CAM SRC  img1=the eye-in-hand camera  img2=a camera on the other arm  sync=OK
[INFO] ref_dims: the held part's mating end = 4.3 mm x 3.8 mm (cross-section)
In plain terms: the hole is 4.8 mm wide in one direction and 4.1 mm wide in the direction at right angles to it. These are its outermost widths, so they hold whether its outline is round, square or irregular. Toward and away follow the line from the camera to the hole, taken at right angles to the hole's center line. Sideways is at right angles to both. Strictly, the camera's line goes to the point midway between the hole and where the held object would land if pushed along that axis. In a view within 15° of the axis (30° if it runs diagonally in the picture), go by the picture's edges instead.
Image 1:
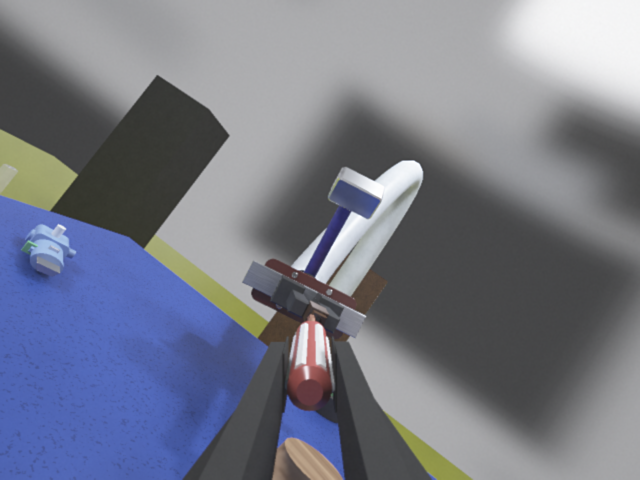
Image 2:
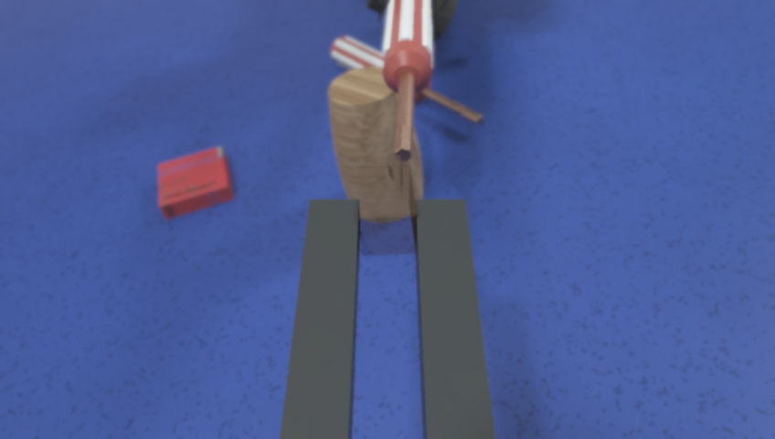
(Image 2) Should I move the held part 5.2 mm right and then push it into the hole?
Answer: Not yet. That move goes the wrong way. Tilt the held part's tail end 6° left, pivoting on its tip. Turn it 16° clockwise, as seen from its tail end. Move the held part 5.2 mm left. Then push it straight in.
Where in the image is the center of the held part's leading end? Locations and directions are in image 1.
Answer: [311, 317]
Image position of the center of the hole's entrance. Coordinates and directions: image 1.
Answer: [317, 321]
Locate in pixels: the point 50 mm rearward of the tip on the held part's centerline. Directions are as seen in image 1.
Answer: [310, 339]
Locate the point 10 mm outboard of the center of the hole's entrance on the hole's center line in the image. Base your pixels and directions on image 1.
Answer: [319, 325]
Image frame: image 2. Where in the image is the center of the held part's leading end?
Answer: [403, 155]
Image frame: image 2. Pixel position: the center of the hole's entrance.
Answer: [382, 169]
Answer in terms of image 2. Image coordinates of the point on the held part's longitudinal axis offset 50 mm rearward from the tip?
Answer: [407, 61]
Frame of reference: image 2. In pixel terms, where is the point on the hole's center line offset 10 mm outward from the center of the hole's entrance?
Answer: [379, 146]
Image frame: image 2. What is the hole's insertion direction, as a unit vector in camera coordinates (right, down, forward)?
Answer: [0.06, 0.62, -0.78]
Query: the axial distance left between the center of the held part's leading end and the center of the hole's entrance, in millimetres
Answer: 4.5 mm
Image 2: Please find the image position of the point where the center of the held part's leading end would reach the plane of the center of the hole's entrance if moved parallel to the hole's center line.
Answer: [404, 165]
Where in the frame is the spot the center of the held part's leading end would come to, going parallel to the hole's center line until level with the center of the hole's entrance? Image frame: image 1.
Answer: [310, 316]
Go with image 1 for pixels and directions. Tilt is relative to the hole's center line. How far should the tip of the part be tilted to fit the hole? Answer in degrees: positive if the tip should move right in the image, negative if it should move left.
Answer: -4°
